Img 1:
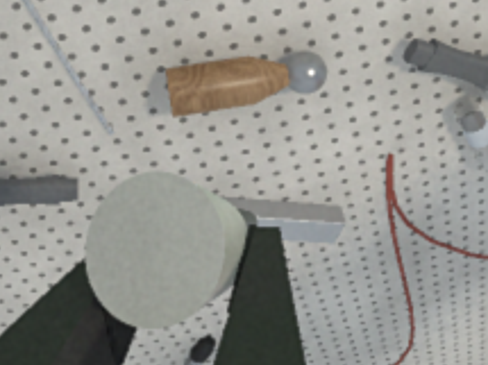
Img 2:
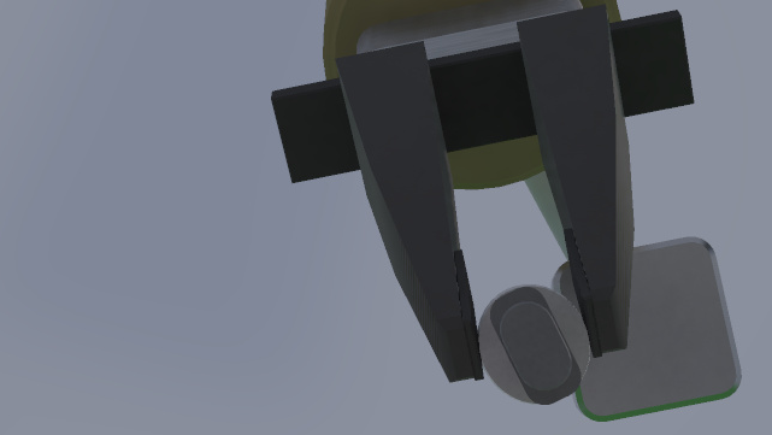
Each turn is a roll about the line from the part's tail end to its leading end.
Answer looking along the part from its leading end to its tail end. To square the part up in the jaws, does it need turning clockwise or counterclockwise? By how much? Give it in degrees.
15 deg clockwise
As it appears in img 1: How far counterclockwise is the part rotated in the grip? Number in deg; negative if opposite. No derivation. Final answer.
-15
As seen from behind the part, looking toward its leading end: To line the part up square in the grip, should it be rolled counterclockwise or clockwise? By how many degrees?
15 deg counterclockwise
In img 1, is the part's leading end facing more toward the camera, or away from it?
Away
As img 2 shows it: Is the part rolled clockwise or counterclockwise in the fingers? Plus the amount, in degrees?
15 deg counterclockwise
